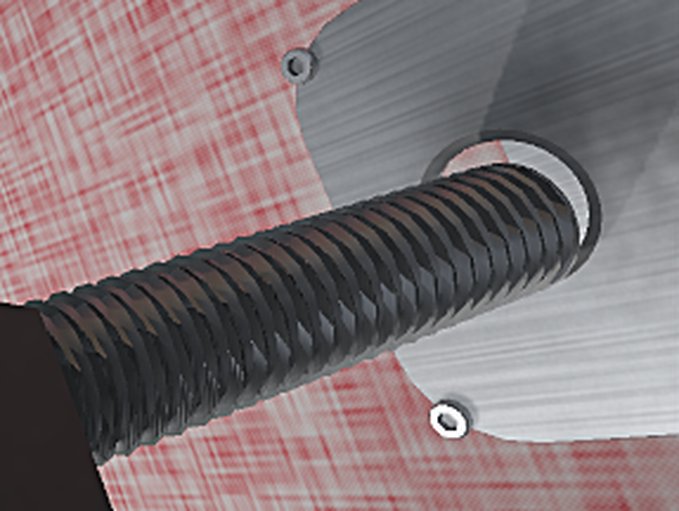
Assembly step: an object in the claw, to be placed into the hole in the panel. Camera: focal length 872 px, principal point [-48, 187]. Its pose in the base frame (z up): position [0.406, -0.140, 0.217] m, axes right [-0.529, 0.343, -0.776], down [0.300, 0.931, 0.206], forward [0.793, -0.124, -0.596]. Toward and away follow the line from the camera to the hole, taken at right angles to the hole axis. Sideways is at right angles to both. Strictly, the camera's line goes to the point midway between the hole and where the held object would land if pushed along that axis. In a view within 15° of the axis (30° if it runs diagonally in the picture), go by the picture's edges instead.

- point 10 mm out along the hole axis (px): [475, 226]
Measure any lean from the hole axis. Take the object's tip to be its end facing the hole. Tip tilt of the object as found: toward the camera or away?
As found, the tip is tilted 12° toward the camera.
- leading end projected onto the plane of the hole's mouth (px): [519, 221]
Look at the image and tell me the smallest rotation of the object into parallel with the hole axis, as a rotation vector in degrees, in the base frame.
[-4, -14, 0]
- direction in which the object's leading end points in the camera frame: [0.90, -0.21, 0.38]
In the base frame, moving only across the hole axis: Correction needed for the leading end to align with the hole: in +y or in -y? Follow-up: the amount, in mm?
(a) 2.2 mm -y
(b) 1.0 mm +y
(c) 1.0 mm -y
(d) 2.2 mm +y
a
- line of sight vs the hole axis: 24 deg
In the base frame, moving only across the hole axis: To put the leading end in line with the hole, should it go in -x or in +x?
+x
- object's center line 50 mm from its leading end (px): [252, 316]
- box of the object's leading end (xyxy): [456, 166, 578, 284]
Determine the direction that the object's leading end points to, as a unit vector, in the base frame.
[-0.24, 0.06, -0.97]
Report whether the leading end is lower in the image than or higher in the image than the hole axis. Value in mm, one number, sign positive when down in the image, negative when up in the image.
2.5
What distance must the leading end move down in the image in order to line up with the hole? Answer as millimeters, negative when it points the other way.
-2.5
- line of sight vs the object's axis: 37 deg
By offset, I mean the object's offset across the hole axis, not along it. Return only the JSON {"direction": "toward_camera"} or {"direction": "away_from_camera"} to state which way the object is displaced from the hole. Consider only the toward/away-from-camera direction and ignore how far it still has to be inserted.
{"direction": "toward_camera"}
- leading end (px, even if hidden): [513, 225]
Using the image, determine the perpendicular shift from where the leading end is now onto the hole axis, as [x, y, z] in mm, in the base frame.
[1.6, -2.2, 0.0]
